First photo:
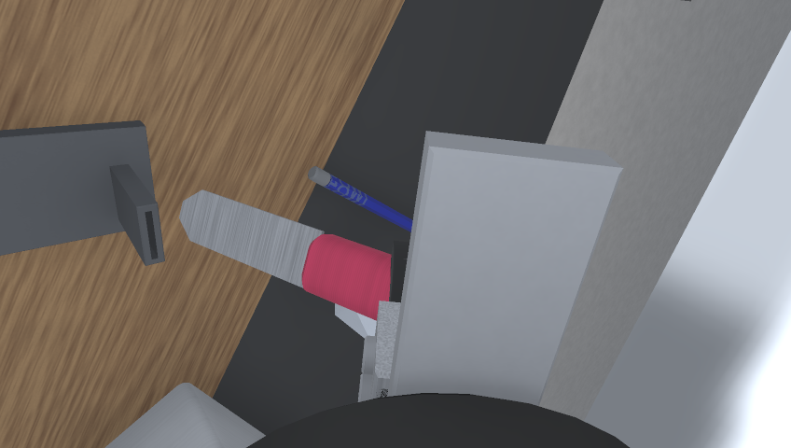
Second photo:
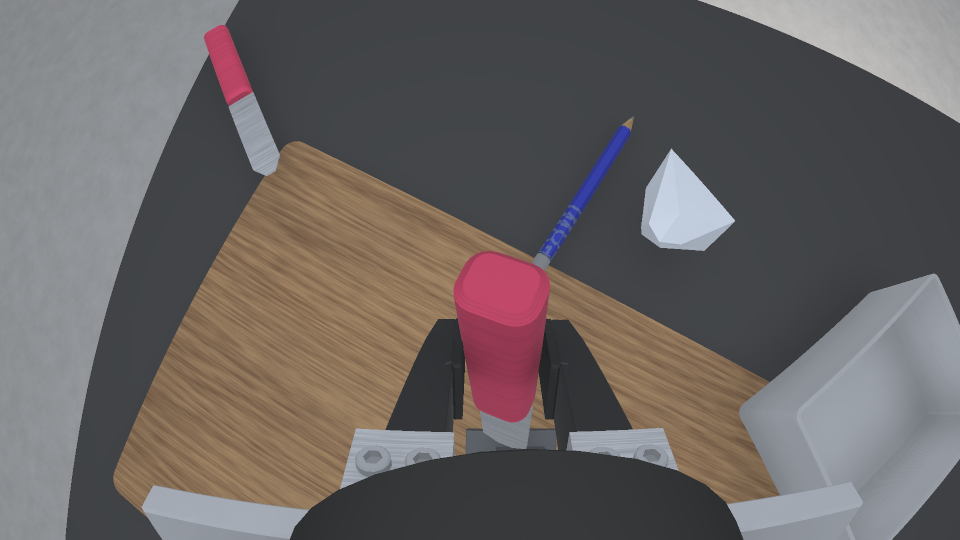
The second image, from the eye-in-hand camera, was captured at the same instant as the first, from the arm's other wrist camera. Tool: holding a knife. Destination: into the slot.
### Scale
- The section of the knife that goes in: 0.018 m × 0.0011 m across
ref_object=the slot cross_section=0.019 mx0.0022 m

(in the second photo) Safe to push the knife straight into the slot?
Not yet. Swing the knife's rear end 3 deg right and 21 deg down in the image, pivoting on its tip. Twist it 23 deg counterclockwise, as seen from its rear end. Move the knife 9.3 mm right and 10.0 mm down in the image. Then push it straight in.
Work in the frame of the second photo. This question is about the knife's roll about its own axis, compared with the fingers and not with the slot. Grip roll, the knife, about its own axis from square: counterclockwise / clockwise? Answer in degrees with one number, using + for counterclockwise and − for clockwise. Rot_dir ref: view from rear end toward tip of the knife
-23
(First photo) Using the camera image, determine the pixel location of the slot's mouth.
(151, 235)
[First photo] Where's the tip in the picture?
(181, 209)
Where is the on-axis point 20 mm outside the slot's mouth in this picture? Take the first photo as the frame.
(169, 262)
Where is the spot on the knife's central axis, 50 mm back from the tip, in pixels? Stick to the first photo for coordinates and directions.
(291, 251)
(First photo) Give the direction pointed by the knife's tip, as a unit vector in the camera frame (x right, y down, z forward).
[-0.86, -0.27, 0.42]
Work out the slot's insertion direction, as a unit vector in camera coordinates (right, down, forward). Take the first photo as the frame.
[-0.63, -0.42, 0.66]
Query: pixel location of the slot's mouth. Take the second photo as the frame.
(527, 466)
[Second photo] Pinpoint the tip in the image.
(505, 444)
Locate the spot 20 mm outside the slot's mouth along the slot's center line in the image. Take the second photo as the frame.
(532, 475)
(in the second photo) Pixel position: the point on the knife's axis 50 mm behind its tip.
(504, 406)
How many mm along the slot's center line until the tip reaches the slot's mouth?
3.0 mm
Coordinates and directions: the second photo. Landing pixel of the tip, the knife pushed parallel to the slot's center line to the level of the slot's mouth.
(504, 443)
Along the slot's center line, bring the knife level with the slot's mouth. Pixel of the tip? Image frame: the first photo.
(178, 206)
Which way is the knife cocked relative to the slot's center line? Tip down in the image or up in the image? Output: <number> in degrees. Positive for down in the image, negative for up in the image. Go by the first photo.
0
